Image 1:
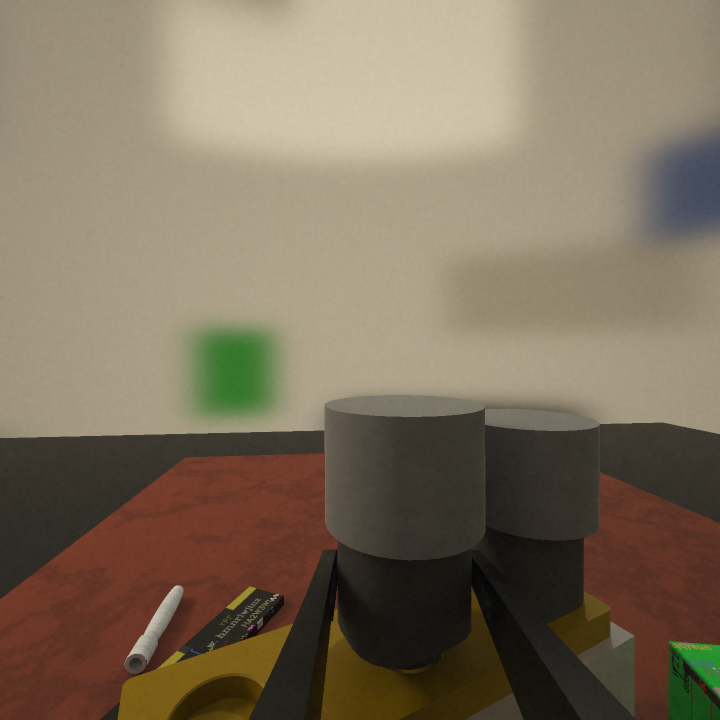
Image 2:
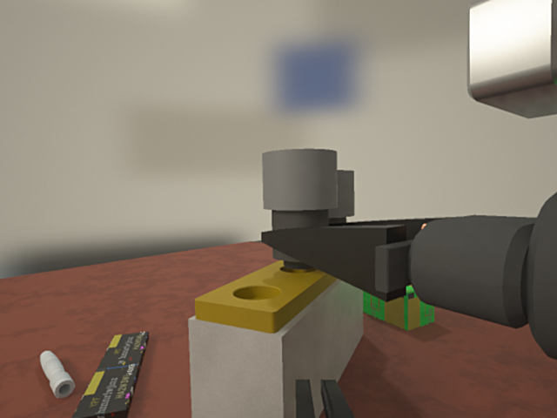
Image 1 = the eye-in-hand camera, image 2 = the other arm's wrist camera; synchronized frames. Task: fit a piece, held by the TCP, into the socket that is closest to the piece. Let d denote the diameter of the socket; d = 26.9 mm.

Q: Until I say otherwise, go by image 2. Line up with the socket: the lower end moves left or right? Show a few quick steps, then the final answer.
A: Lower end at (301, 265), socket at (298, 268)
Gap along the axis ≈ 3.0 mm
Pushed straight in, it lands at (301, 269)
Its miss has a component of 2.9 px right
Scale that way ≈ 1.38 px/mm
Offset = 2.9 / 1.38 = 2.1 mm
Answer: left

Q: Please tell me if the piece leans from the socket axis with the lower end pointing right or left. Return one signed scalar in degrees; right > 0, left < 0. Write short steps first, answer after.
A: Lower end at (301, 265)
50 mm back along its center line: (300, 195)
If it were straight, that would be at (300, 195)
The difference has a component of 0.1 px left
At about 1.41 px/mm, that's 0.1 / 1.41 = 0.1 mm
Its top leans asin(0.1 / 50) = 0° that way
Answer: 0

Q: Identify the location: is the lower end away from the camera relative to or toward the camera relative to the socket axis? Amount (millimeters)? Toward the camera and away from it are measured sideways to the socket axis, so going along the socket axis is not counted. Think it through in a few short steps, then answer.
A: Image 2: lower end at (301, 265), socket at (298, 268)
Image 1: lower end at (403, 639), socket at (404, 639)
Let g be the gap along the axis, d the offset away from image 2's camera, and s the offset to the right in image 2
s ≈ 2.1 mm
In image 2 it looks 2.2 mm out along the axis: 0.97 g + 0.23 d = 2.2
In image 1 it looks -0.1 mm across the axis (right is positive): 0.56 d + 0.83 s = -0.1
Solving: g = 3.0 mm, d = -3.3 mm
Answer: toward, 3.3 mm
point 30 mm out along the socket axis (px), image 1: (403, 554)
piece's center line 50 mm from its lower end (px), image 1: (403, 492)
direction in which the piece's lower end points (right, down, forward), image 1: [0.01, 1.00, 0.01]
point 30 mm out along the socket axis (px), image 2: (297, 227)
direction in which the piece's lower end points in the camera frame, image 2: [0.02, 1.00, 0.06]
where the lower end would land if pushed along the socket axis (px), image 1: (403, 648)
